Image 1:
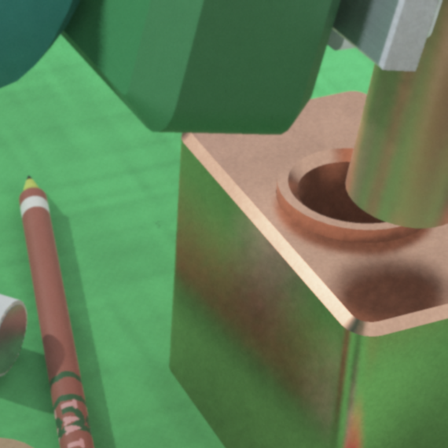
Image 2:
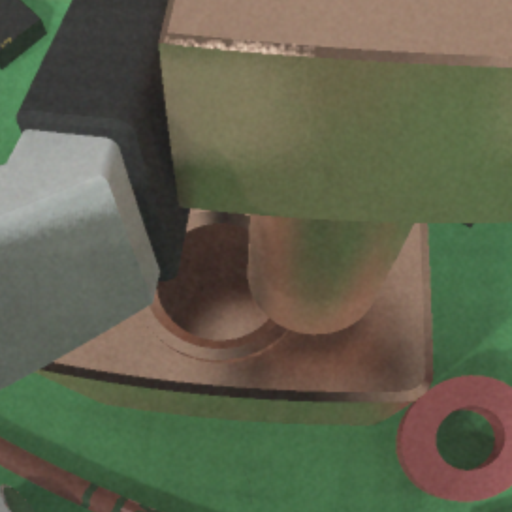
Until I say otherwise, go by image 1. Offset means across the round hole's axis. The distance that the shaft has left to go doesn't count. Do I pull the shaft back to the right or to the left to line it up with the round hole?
left

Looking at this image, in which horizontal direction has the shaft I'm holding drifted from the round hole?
To the right.

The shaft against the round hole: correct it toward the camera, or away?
away

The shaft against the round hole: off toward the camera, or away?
toward the camera

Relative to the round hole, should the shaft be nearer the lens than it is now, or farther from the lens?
Farther

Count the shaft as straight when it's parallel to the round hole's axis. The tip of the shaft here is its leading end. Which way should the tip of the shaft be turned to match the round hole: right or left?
Right

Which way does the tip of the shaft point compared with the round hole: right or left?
Left
